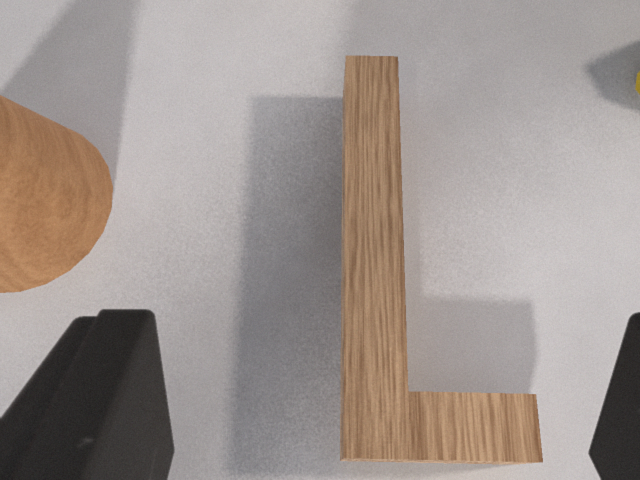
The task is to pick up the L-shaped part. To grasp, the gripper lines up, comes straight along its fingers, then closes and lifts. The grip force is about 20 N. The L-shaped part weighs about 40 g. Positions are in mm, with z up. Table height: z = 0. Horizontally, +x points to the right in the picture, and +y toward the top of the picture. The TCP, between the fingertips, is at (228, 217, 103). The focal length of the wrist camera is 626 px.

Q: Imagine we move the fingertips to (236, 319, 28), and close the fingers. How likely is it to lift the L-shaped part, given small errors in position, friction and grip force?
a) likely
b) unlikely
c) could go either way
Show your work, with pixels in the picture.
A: Open fingertips: (273, 86) and (472, 87)
Their height above the table: 28 mm
Way in: clear.
The fingers overlap it by 9 mm from their tips.
Width at the pads: 16 mm
Once gripped, the pads press on it head-on.
Weight: about 40 g
Center of mass: (389, 283)
The pads can hold that.
Answer: a
